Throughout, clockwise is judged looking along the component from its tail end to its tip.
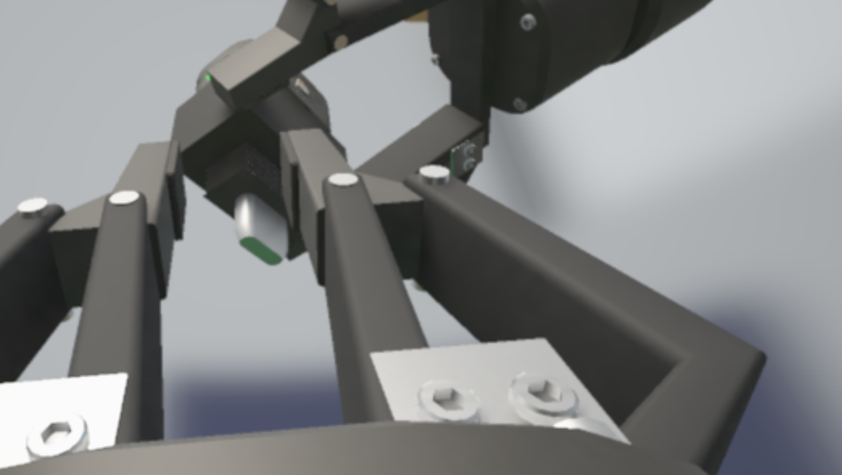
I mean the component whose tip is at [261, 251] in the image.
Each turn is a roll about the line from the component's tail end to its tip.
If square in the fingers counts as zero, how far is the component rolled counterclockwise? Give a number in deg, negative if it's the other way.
-27

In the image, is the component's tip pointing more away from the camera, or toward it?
Toward
